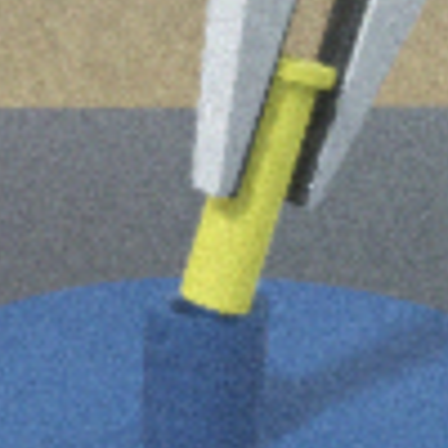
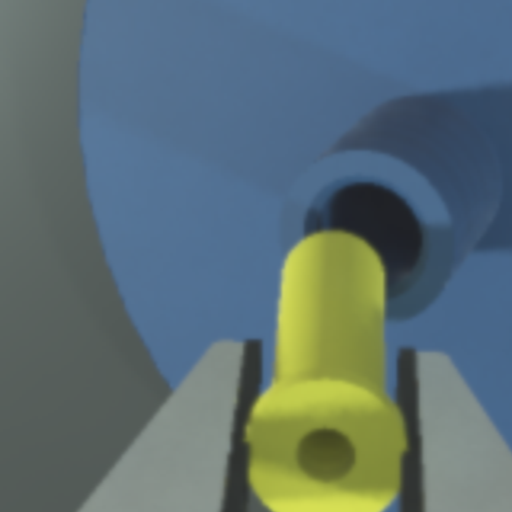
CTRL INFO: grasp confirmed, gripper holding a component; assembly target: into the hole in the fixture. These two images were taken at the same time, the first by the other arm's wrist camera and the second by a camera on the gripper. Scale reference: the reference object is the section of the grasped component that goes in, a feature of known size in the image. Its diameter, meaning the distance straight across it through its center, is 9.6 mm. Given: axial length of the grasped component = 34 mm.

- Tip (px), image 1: [214, 300]
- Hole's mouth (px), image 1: [208, 302]
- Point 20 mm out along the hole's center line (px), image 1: [215, 162]
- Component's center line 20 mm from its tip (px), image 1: [257, 159]
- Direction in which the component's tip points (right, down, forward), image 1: [-0.27, 0.92, 0.28]
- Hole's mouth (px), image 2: [365, 238]
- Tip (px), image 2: [333, 278]
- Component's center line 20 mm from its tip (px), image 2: [329, 374]
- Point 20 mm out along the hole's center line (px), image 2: [302, 310]
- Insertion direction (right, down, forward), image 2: [0.32, -0.14, 0.94]
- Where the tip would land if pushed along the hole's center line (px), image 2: [339, 272]
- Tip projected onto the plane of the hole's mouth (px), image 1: [213, 314]
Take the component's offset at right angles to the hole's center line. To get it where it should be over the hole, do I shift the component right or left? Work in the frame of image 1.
left
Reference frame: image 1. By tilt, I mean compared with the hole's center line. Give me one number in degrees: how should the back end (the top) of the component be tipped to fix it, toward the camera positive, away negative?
+8.9°
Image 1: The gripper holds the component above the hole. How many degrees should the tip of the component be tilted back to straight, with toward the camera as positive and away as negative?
-8.9°
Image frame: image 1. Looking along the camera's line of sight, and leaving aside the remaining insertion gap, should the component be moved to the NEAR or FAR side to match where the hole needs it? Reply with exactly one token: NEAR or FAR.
FAR
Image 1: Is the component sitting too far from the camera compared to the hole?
No
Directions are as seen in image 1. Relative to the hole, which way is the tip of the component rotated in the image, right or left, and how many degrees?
Left, 13.6 degrees
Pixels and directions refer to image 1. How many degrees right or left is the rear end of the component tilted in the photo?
13.6° right.
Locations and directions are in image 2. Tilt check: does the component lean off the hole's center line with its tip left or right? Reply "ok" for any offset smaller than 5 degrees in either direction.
Left
